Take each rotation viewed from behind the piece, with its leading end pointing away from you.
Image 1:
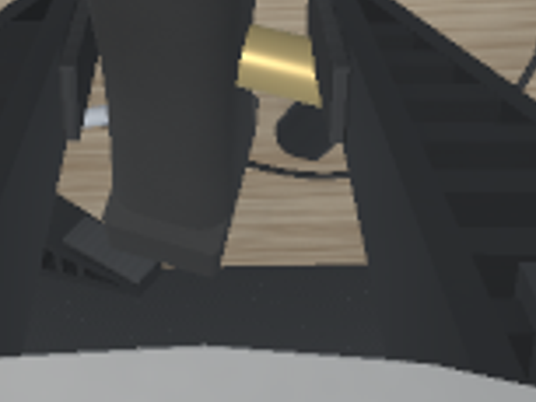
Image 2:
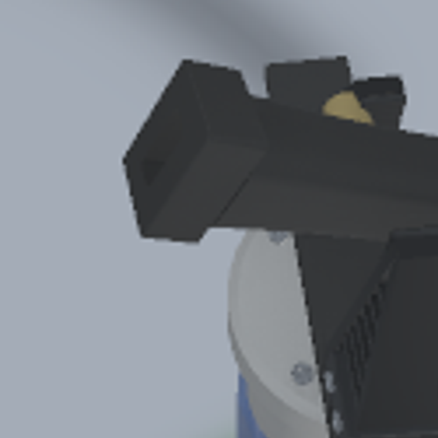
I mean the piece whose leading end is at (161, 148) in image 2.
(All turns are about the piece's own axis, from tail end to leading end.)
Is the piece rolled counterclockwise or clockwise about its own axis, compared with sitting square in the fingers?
Clockwise
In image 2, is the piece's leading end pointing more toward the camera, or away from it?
Toward
